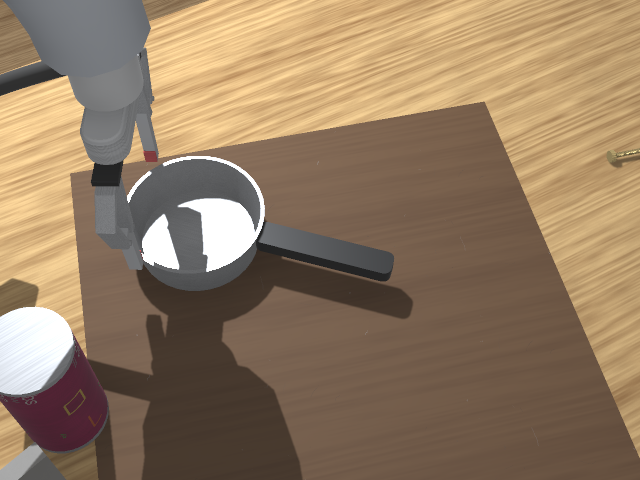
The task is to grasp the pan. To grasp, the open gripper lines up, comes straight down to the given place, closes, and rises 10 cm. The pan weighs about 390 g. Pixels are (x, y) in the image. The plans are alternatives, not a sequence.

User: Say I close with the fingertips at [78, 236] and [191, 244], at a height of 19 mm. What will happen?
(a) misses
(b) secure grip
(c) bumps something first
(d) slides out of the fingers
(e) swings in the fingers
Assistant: e

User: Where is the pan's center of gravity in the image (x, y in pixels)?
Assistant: [207, 231]

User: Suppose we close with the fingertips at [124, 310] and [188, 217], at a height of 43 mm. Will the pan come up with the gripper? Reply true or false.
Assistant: false
